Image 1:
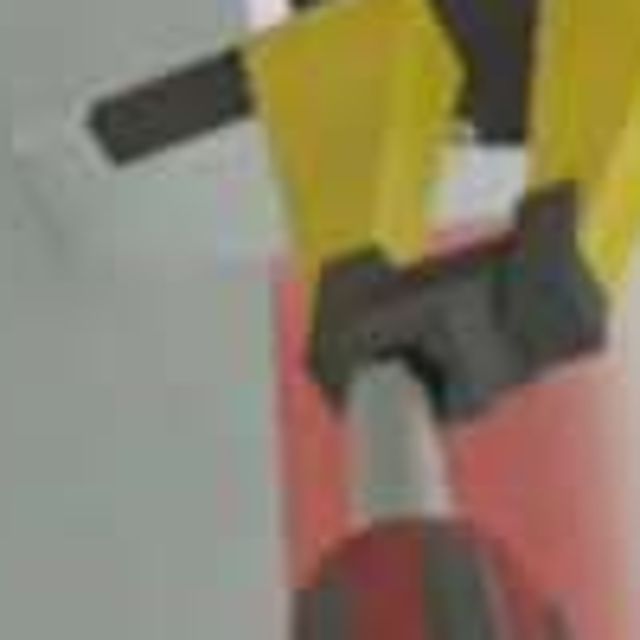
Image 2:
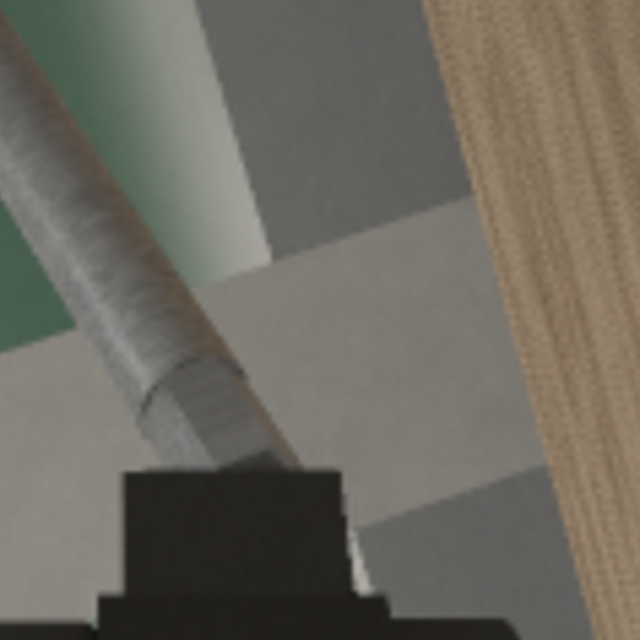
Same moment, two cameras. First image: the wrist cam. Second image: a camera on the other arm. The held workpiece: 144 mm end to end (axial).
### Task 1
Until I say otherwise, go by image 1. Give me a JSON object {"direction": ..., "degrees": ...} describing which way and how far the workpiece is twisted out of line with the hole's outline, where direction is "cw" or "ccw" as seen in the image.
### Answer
{"direction": "cw", "degrees": 9}

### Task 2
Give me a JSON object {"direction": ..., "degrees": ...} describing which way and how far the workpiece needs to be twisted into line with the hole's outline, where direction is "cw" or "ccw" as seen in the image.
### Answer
{"direction": "ccw", "degrees": 9}

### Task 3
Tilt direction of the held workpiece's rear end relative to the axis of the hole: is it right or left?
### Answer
right

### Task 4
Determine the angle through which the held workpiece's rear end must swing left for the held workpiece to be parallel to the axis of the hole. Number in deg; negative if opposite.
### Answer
19

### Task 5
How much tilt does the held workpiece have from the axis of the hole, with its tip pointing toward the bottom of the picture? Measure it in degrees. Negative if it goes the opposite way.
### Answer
10

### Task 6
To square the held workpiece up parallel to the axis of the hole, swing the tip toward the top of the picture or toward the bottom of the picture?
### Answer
up
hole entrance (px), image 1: [410, 382]
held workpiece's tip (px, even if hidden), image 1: [384, 397]
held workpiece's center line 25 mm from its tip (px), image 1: [392, 452]
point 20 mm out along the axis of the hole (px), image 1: [351, 452]
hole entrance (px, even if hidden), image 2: [226, 535]
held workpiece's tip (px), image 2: [253, 498]
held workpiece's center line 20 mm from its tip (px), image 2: [139, 317]
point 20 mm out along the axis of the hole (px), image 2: [213, 342]
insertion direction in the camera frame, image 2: [0.01, 0.78, -0.63]
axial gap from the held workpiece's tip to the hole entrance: 3.5 mm
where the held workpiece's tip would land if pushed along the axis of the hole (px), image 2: [256, 534]
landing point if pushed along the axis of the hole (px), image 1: [394, 386]

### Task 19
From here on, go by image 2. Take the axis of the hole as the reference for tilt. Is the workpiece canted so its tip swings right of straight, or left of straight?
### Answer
Right

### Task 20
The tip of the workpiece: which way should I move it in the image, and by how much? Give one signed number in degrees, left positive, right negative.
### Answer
21°

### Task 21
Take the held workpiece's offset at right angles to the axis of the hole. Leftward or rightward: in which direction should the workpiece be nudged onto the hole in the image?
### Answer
Leftward

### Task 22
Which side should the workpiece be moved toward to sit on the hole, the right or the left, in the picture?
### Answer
left
